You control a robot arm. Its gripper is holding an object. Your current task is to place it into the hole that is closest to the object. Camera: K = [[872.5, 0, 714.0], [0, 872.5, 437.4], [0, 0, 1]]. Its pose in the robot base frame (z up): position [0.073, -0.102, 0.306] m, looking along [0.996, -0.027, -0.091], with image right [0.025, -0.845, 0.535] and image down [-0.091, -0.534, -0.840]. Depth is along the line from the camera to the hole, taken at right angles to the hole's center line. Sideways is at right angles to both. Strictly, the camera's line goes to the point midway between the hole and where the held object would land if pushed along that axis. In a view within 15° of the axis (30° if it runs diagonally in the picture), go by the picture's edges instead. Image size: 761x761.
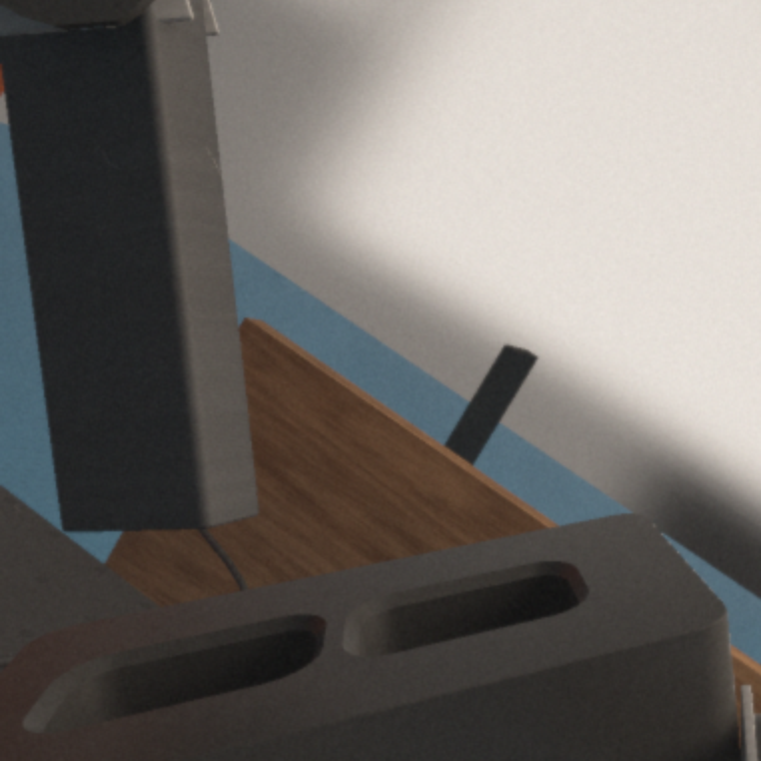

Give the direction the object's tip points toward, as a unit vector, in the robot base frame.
[0.00, -0.59, -0.81]
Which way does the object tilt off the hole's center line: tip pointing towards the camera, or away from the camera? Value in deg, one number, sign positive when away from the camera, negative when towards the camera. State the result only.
-7
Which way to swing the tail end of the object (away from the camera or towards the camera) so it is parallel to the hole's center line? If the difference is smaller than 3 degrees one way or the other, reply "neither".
Towards
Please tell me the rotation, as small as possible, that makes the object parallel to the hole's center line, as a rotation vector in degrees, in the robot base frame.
[-1, -8, 6]
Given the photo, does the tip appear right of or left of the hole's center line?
Right
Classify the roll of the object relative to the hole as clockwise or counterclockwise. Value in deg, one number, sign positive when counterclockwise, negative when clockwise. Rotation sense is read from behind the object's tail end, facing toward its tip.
-30
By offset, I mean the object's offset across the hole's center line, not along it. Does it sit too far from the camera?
Yes.
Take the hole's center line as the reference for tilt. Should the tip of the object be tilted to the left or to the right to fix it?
The tip should be tilted to the right.
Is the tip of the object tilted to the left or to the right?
The tip is tilted to the left.
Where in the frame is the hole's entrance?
[187, 667]
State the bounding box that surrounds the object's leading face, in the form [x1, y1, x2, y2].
[56, 514, 264, 533]
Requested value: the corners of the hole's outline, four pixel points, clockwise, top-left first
[75, 665], [316, 613], [306, 668], [26, 733]
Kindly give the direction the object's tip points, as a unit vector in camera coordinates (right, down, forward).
[0.06, 0.99, 0.09]
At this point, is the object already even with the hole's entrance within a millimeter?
No
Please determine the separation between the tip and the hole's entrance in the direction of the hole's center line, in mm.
16.1
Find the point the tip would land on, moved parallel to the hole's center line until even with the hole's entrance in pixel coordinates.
[194, 637]
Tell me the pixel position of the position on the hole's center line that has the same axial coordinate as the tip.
[153, 545]
